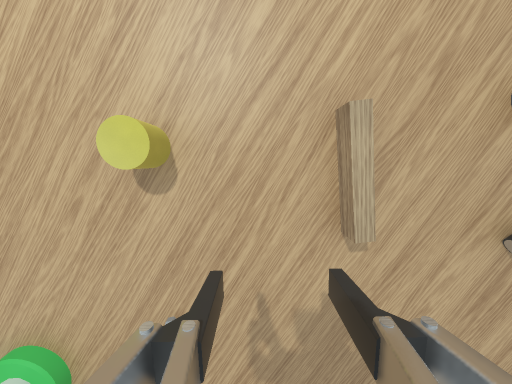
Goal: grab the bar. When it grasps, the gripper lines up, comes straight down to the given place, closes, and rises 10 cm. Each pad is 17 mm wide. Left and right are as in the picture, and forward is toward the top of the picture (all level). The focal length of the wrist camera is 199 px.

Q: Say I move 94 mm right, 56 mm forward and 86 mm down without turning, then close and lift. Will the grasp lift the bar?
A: Yes.

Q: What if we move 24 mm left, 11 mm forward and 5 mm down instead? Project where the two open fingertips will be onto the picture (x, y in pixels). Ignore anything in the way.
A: (182, 261) and (285, 259)

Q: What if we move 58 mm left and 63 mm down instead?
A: (169, 241) and (237, 239)
